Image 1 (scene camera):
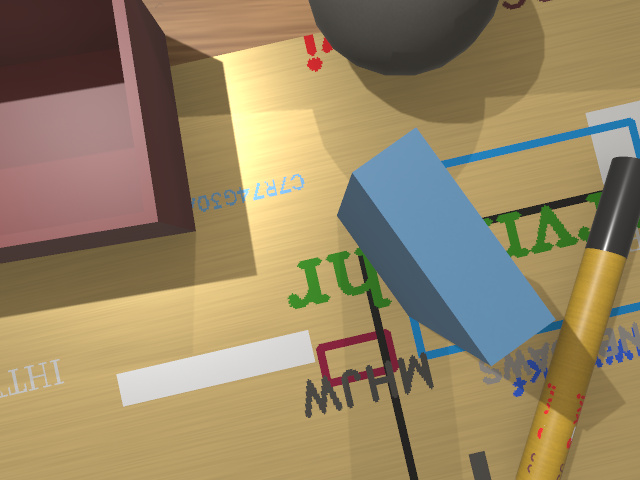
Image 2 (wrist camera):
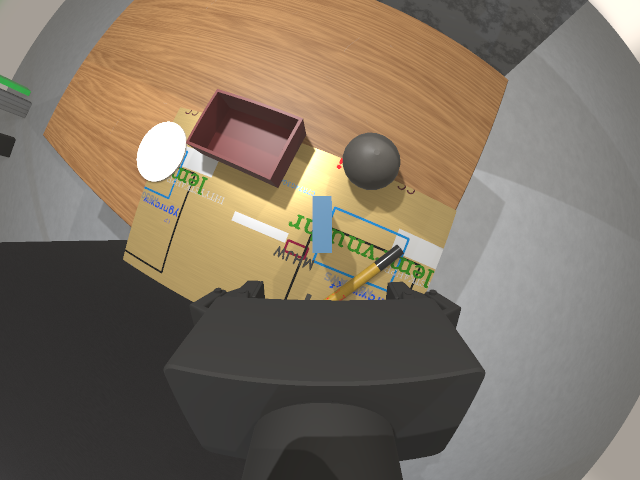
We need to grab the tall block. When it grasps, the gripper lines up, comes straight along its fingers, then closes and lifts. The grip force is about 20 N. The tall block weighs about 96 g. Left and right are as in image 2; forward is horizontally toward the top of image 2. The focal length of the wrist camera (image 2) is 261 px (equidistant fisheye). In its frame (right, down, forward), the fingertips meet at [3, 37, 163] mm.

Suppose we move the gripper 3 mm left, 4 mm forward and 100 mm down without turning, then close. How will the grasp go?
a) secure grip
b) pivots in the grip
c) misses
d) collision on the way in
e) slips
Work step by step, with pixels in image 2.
Open fingertips: [284, 270] and [361, 271]
Their height above the table: 91 mm
Way in: clear.
Between the pads: nothing. They close 9 mm to the side of it.
Answer: c

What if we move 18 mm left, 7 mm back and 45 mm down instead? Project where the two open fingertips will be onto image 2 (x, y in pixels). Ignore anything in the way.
[256, 292] and [351, 294]

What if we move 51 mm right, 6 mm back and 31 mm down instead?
[341, 295] and [437, 293]

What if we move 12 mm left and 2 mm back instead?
[247, 298] and [367, 301]

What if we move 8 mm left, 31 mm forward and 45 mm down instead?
[267, 245] and [364, 246]

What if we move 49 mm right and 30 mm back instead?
[340, 340] and [449, 333]

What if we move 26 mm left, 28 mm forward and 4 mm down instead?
[228, 251] and [346, 253]

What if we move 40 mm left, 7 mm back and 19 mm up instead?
[197, 309] and [323, 316]
